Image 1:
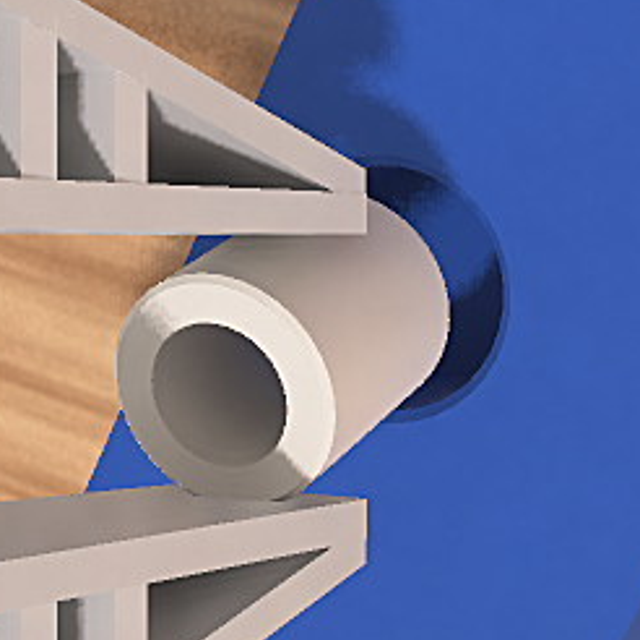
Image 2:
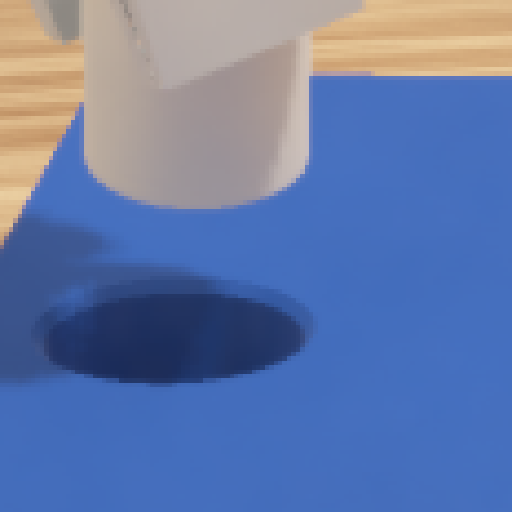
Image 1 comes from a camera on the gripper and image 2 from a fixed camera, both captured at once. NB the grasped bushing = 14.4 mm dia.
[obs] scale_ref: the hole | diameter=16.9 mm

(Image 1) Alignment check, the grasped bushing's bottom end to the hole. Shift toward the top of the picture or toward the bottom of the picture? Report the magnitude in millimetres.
0.2 mm down
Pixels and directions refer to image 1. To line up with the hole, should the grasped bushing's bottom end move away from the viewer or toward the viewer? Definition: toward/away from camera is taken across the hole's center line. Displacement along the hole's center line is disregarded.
away
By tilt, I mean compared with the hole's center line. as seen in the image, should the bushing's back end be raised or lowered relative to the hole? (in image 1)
it should be raised.
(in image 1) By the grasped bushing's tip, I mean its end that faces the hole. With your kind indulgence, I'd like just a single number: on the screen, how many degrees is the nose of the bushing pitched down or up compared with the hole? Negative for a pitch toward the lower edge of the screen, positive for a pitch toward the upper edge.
+10°
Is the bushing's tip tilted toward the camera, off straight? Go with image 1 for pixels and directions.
Yes.
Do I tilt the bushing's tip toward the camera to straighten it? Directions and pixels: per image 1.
No.
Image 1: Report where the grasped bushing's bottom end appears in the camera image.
[344, 299]
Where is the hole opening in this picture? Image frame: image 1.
[382, 290]
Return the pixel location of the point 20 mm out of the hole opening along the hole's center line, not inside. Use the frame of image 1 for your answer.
[248, 337]
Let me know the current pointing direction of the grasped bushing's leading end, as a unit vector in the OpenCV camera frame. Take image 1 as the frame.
[0.48, -0.31, 0.82]
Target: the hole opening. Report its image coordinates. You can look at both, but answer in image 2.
[173, 329]
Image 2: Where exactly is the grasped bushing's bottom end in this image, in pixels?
[196, 152]
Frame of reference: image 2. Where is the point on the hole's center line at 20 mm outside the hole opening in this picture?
[161, 30]
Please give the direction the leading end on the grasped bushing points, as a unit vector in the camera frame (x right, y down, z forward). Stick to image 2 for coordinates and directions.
[0.00, 0.84, 0.54]
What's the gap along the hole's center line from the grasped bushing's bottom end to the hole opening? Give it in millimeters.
11.3 mm
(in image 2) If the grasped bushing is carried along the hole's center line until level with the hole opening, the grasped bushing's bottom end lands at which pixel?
[202, 317]
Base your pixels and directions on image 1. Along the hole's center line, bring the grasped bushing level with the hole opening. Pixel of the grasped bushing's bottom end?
[414, 275]
